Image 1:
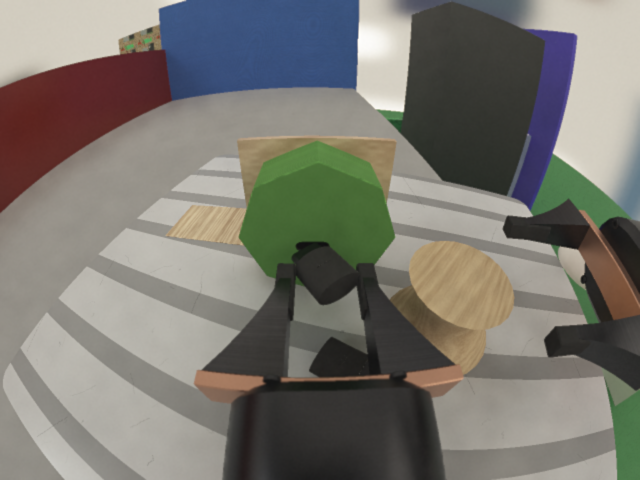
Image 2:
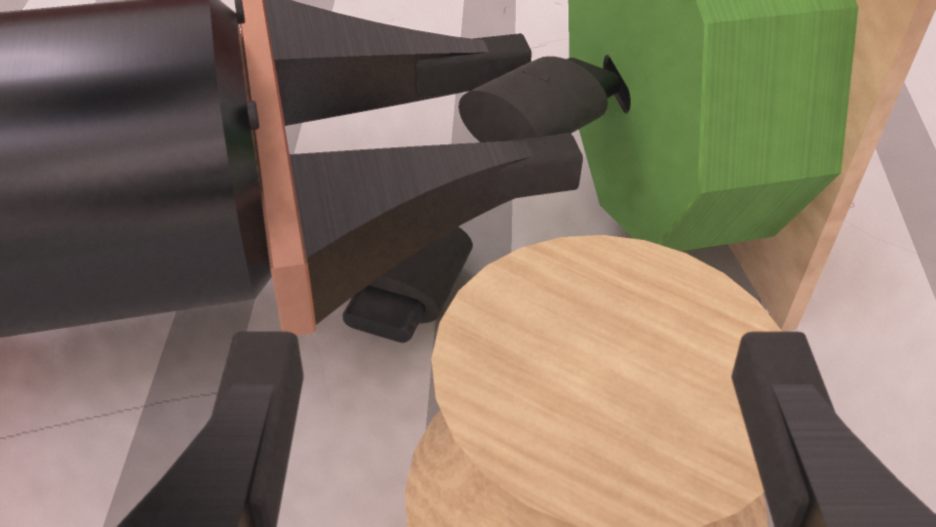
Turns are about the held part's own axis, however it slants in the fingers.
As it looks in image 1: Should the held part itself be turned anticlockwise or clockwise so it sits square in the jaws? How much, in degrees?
11° clockwise
